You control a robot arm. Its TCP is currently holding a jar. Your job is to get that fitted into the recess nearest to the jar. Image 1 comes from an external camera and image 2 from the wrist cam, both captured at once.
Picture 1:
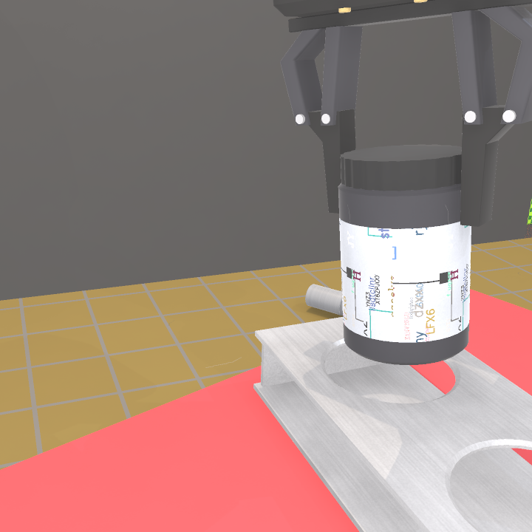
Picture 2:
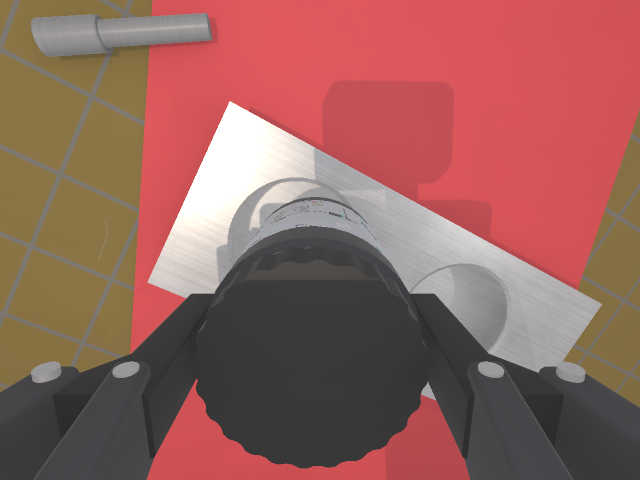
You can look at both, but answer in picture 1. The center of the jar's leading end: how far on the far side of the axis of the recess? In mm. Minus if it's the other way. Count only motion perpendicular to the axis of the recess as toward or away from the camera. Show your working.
Picture 1: leading end at (405, 340), recess at (389, 365)
Picture 2: leading end at (315, 258), recess at (296, 245)
Let g be the gap along the axis, d the offset away from picture 1's camera, and s the offset to the right in picture 1
s ≈ 6.1 mm
In picture 1 it looks 12.8 mm out along the axis: 0.88 g + 0.48 d = 12.8
In picture 2 it looks 8.0 mm out along the axis: 0.27 g - 0.94 d - 0.23 s = 8.0
Solving: g = 17.3 mm, d = -5.0 mm
Answer: -5.0
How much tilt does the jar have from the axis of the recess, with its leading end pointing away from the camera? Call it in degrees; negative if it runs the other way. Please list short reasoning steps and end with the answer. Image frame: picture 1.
Leading end at (405, 340)
50 mm back along its center line: (404, 239)
If it were straight, that would be at (416, 241)
The difference has a component of 1.7 px away from the camera
At about 0.67 px/mm, that's 1.7 / 0.67 = 2.5 mm
Its tail end leans asin(2.5 / 50) = 3° that way, so its leading end points toward the camera
Answer: -3
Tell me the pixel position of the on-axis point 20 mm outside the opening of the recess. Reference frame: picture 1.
(393, 329)
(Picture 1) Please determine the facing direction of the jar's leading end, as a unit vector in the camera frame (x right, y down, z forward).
[0.07, 0.96, 0.28]
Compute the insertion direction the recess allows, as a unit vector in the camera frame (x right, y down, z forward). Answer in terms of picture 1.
[-0.03, 0.93, 0.36]
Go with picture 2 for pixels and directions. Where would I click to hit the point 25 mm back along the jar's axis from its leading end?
(314, 277)
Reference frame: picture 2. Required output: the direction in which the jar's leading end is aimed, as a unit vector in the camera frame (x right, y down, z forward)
[0.00, -0.25, 0.97]
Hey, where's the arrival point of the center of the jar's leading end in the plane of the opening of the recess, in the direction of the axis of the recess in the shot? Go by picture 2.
(311, 248)
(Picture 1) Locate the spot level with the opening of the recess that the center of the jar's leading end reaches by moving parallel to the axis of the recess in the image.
(401, 372)
